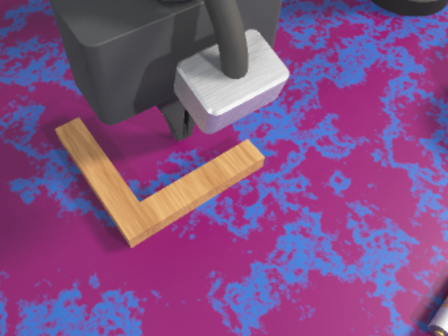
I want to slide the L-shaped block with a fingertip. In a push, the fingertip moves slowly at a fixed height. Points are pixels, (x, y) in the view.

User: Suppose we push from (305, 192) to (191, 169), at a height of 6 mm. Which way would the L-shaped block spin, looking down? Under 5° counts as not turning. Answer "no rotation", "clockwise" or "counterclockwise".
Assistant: counterclockwise
